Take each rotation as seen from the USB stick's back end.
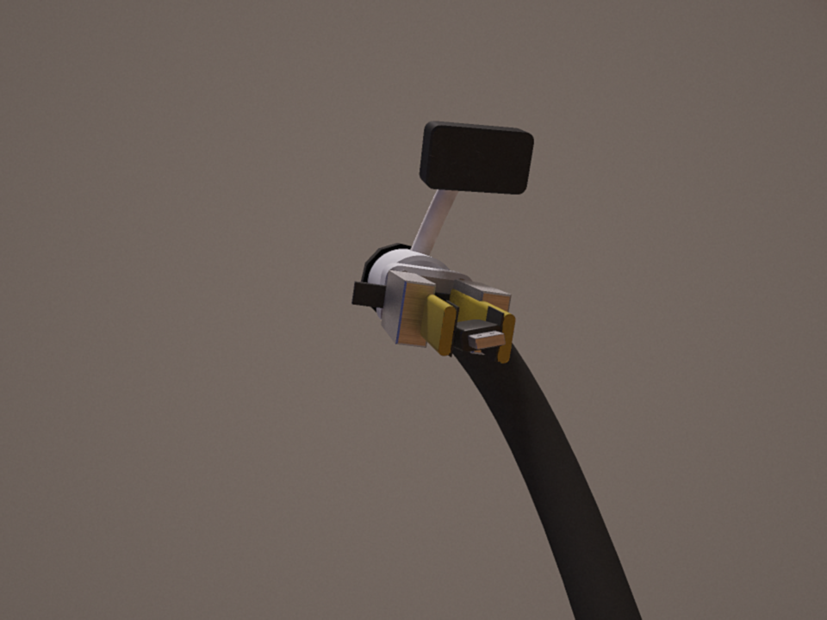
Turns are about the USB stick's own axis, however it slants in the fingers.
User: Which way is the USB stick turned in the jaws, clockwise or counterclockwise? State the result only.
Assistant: clockwise
